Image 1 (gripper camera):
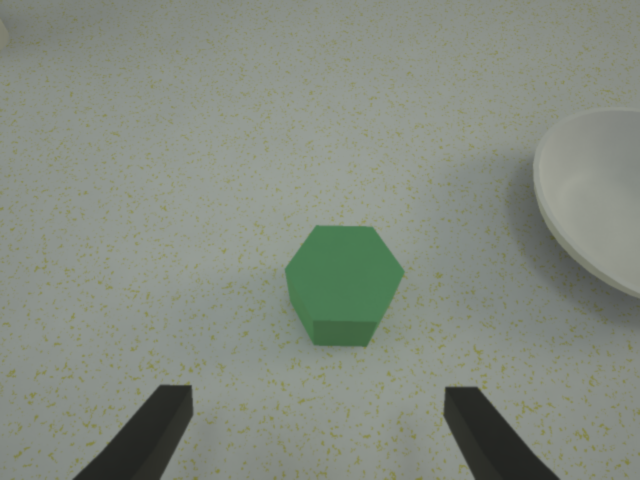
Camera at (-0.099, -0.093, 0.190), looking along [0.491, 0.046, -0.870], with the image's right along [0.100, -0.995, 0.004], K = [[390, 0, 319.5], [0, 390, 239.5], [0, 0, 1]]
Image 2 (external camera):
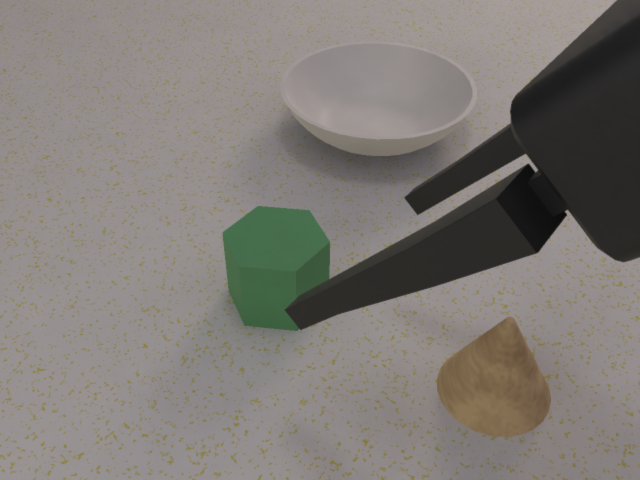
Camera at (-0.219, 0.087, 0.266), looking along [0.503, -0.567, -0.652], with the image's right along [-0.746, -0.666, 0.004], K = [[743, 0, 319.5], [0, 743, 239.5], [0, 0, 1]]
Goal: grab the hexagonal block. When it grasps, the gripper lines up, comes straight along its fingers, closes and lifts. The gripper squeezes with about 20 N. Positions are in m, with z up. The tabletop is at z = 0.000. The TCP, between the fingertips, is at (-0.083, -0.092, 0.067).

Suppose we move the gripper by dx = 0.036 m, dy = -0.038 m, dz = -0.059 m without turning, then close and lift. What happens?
A finger hits the hexagonal block on the way in.

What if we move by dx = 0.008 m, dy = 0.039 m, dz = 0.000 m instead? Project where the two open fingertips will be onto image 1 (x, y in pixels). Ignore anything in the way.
(75, 360) and (315, 361)

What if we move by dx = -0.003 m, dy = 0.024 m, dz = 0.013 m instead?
(87, 397) and (367, 399)
